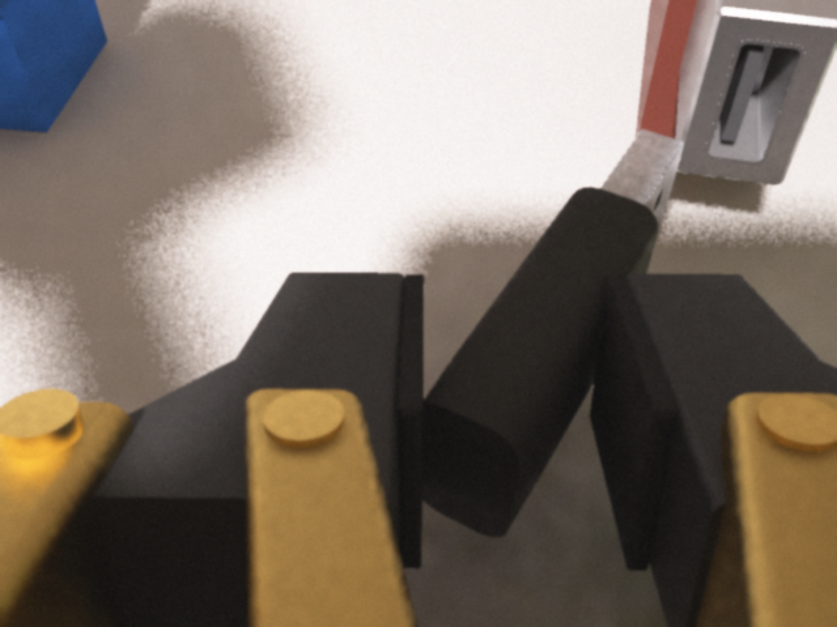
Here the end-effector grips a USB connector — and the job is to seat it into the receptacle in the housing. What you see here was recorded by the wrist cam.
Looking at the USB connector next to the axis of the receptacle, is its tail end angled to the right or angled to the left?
Left
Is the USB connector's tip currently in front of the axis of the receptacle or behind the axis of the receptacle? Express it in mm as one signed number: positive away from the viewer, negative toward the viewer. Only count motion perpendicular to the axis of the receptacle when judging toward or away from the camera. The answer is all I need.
8.2
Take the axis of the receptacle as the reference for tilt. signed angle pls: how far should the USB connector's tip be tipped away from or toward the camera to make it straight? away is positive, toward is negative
-6°
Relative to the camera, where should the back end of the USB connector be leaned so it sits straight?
Away from the camera
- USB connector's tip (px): (650, 182)
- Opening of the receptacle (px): (752, 105)
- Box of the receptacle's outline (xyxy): [707, 42, 802, 162]
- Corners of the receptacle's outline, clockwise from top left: (742, 42), (802, 49), (760, 162), (707, 155)
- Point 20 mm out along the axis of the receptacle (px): (756, 253)
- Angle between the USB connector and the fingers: 33°
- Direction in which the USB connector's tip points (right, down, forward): [0.50, -0.63, 0.60]
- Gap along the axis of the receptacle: 1.0 mm
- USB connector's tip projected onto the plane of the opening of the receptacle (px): (651, 176)
